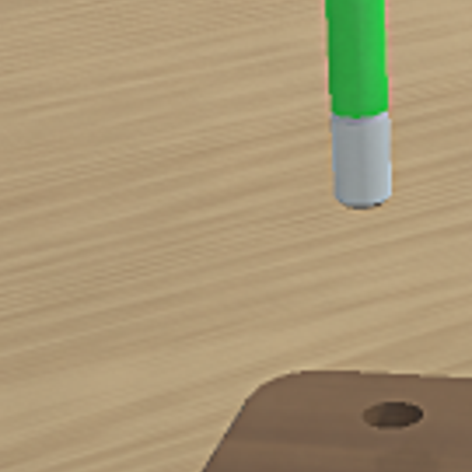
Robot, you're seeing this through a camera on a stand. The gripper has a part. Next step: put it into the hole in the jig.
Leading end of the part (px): (363, 201)
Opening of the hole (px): (392, 415)
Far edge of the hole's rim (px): (391, 402)
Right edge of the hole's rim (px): (423, 413)
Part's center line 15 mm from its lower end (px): (358, 88)
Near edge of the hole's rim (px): (393, 428)
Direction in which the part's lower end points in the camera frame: [0.01, 0.95, 0.32]
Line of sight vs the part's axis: 68°
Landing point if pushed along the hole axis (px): (370, 391)
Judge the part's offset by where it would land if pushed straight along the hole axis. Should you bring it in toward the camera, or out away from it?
In toward the camera
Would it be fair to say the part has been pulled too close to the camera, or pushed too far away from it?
pushed
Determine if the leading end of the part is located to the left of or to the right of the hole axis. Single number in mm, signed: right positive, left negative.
-3
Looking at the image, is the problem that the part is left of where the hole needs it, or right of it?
It's left of it.
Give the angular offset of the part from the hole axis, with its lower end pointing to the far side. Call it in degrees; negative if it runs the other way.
0
